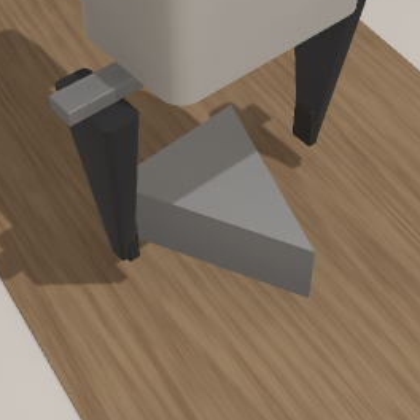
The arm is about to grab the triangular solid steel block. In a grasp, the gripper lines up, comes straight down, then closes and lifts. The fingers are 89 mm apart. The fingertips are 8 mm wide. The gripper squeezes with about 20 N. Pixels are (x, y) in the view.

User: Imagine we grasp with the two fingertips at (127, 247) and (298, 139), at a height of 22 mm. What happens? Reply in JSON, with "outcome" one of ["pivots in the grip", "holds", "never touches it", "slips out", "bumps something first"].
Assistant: {"outcome": "holds"}
